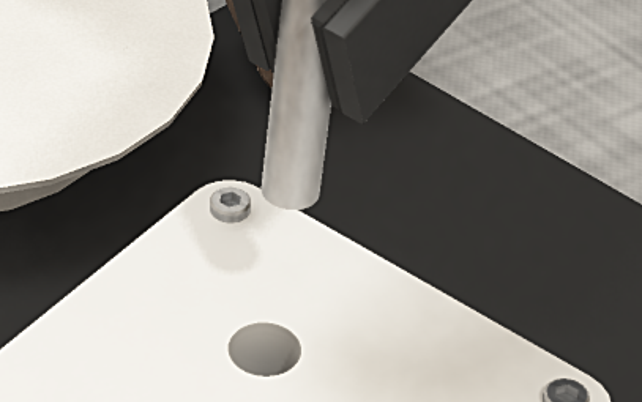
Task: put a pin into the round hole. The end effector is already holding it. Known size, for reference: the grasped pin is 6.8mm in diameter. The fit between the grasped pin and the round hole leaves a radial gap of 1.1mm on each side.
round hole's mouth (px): (264, 349)
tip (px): (290, 191)
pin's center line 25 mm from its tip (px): (311, 16)
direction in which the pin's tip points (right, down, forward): [-0.04, 0.81, 0.59]
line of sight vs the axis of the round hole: 43°
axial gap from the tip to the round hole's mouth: 22.1 mm
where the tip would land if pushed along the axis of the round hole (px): (283, 322)
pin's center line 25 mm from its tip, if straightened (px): (298, 25)

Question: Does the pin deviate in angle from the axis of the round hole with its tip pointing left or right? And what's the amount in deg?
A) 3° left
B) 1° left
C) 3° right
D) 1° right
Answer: A

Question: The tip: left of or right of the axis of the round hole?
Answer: right

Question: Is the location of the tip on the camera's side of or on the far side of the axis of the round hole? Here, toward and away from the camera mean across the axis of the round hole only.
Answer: far side

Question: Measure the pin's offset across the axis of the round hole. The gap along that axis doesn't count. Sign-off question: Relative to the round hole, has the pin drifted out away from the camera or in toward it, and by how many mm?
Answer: Out away from the camera, 4.7 mm

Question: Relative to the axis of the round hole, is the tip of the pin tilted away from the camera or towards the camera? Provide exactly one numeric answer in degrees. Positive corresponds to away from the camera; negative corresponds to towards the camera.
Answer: -4
